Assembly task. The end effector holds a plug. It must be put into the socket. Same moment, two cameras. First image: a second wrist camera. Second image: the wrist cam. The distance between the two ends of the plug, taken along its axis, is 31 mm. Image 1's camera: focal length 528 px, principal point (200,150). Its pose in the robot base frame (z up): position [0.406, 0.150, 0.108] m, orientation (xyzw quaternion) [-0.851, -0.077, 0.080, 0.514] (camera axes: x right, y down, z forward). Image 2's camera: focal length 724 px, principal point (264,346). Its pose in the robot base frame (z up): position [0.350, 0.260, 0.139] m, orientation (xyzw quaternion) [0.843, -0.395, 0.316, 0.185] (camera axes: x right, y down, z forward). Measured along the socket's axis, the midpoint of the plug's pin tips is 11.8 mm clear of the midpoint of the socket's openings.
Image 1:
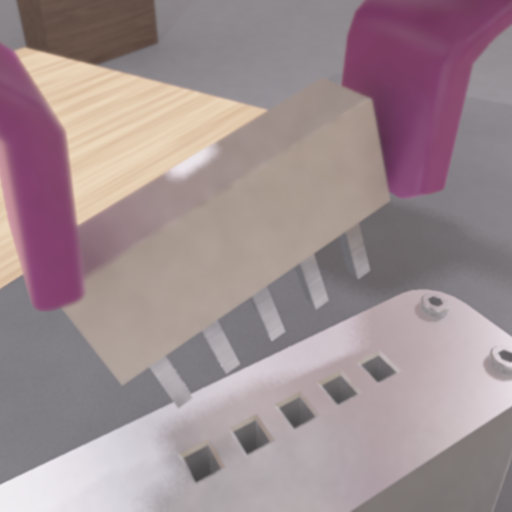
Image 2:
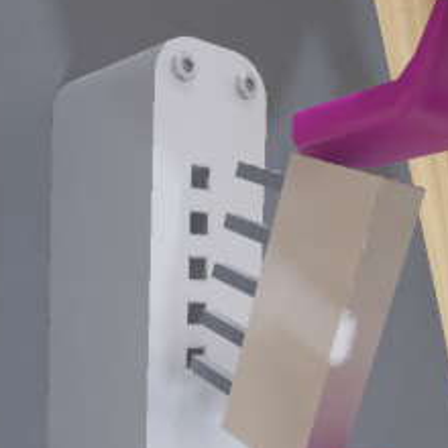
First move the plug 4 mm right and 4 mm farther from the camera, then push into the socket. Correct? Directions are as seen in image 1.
Not yet. That move goes the wrong way. Tilt the plug's tail end 14° right and 10° farther from the camera, pivoting on its leading end. Move the plug 4 mm right and 4 mm closer to the camera. Then guide it straight in.
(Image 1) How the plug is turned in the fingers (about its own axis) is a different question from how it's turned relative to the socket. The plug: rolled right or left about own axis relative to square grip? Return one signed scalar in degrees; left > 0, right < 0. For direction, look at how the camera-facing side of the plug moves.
0
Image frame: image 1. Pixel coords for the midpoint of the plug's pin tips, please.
(274,330)
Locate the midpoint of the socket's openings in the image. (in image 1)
(297,410)
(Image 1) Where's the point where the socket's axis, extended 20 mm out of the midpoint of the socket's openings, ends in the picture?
(301,310)
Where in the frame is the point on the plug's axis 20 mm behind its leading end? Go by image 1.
(234,238)
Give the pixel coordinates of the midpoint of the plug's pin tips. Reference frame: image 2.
(218,269)
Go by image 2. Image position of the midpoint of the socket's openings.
(199,268)
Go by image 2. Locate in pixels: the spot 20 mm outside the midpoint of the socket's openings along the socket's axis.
(277,266)
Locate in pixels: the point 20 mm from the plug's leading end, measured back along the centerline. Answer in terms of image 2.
(302,311)
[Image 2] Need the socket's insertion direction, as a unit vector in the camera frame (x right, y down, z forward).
[-0.68, -0.06, 0.73]
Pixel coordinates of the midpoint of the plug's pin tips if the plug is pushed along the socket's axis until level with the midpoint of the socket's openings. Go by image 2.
(175,270)
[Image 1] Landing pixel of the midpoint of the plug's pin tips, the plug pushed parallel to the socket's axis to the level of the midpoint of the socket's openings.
(273,385)
